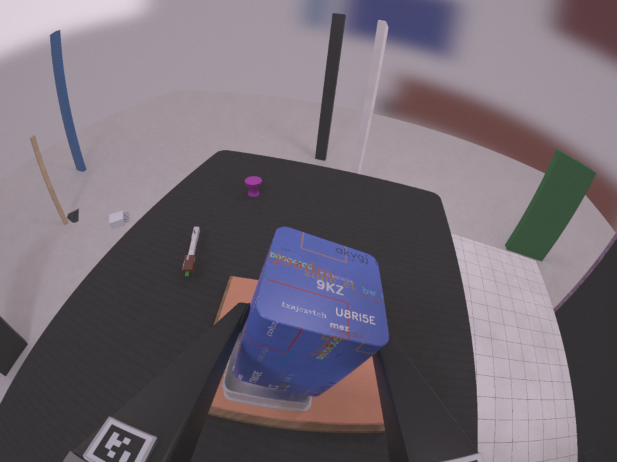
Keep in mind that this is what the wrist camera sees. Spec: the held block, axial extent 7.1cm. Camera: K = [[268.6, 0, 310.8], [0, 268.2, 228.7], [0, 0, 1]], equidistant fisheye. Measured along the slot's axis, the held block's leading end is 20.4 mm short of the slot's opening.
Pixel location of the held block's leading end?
[284, 349]
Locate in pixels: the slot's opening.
[271, 359]
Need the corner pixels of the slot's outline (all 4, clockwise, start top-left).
[240, 319], [314, 329], [308, 402], [222, 389]
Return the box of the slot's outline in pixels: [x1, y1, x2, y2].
[222, 319, 314, 402]
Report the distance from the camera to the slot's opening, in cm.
19.2 cm
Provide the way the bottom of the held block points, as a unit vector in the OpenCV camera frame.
[-0.35, 0.74, 0.57]
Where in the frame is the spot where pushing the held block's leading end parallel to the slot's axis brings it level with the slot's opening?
[283, 361]
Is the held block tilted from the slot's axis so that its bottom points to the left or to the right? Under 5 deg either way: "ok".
left
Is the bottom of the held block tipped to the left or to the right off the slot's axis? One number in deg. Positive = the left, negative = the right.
15
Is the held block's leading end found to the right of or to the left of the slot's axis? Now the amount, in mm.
right, 8.5 mm
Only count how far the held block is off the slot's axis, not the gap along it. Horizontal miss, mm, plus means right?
8.5 mm
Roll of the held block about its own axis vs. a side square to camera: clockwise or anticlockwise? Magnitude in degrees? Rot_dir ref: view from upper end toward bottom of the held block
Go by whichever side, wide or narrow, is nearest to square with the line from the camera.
anticlockwise, 22 deg
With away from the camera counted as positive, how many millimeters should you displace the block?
1.4 mm
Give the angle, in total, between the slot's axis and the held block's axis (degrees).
15 deg
